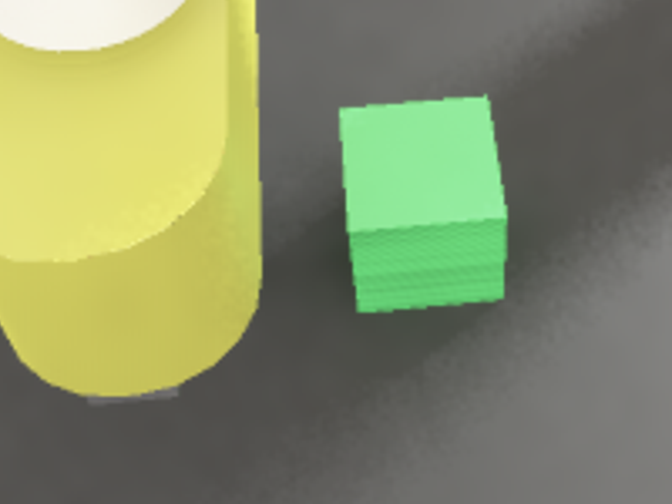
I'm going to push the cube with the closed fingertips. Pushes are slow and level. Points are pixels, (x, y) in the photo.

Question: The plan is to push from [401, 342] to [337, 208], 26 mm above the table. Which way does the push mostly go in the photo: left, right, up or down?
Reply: up

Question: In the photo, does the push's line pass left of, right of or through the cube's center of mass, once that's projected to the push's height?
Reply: Left of it

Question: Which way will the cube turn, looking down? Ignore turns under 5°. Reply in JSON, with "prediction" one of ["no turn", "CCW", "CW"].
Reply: {"prediction": "CW"}
